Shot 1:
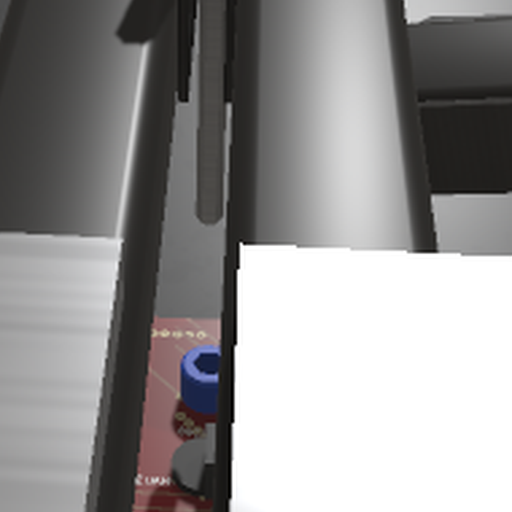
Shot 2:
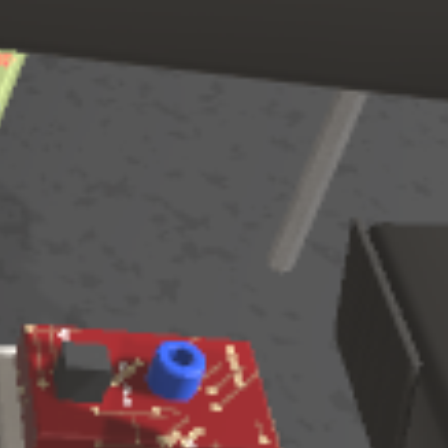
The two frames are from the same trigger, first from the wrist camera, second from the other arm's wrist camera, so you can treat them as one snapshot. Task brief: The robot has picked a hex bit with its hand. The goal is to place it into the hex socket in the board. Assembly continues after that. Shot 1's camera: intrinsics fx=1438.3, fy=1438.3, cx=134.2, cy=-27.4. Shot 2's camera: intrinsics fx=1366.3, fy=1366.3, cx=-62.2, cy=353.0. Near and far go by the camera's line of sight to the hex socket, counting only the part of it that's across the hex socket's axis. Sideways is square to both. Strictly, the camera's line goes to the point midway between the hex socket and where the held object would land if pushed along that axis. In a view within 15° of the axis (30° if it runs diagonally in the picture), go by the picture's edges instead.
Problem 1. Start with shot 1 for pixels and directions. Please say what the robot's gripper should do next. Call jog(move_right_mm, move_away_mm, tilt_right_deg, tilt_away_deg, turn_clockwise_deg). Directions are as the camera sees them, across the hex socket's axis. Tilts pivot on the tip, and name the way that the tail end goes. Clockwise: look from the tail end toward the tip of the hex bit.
jog(0.3, -7.6, 0, 0, -1)
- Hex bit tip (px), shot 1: (209, 217)
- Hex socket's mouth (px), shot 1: (208, 363)
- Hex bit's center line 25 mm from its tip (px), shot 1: (213, 37)
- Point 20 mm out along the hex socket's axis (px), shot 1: (211, 232)
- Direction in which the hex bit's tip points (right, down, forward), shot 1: [0.01, 0.86, 0.52]
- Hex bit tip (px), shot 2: (279, 264)
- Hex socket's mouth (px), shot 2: (181, 356)
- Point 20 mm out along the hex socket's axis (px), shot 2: (228, 231)
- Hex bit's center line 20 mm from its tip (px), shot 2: (338, 124)
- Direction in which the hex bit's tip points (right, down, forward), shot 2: [-0.15, 0.71, 0.69]
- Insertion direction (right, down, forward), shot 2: [-0.15, 0.71, 0.69]
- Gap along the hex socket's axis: 16 mm
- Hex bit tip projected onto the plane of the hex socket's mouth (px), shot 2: (239, 358)
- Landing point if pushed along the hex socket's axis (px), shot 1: (207, 316)
